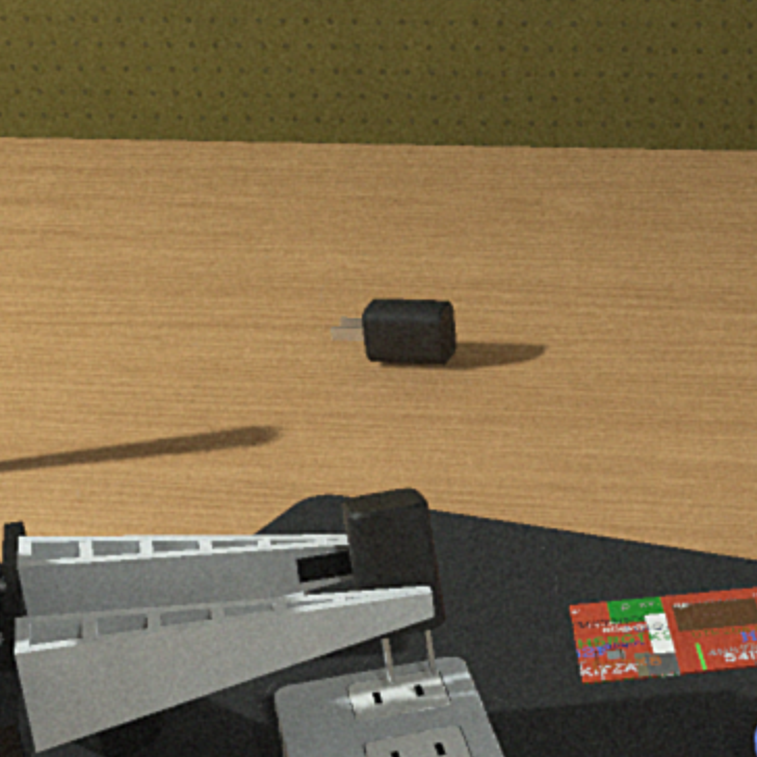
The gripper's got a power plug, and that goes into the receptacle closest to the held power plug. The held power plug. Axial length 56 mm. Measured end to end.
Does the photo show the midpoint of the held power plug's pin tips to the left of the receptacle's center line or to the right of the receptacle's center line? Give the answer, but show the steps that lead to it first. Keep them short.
Lower end at (412, 677), receptacle at (398, 694)
Gap along the axis ≈ 4.4 mm
Pushed straight in, it lands at (413, 689)
Its miss has a component of 15.9 px to the right
Scale that way ≈ 3.34 px/mm
Offset = 15.9 / 3.34 = 4.8 mm
Answer: right

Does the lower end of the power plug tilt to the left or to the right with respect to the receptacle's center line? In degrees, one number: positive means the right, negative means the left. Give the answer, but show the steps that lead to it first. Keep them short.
Lower end at (412, 677)
50 mm back along its center line: (387, 519)
If it were straight, that would be at (396, 530)
The difference has a component of 7.8 px to the left
At about 3.44 px/mm, that's 7.8 / 3.44 = 2.3 mm
Its top leans asin(2.3 / 50) = 3° that way, so its lower end points to the right
Answer: 3

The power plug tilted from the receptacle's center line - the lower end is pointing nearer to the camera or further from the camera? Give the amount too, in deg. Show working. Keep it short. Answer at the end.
If it were straight, the power plug would be seen about 60° from end-on
It's seen about 72° from end-on
Its top leans 72 - 60 = 12° further from the camera, so its lower end points nearer to the camera
Answer: nearer, 12 degrees
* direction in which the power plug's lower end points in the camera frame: [0.11, 0.96, 0.25]
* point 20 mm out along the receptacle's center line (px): (391, 637)
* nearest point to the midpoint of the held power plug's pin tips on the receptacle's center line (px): (397, 681)
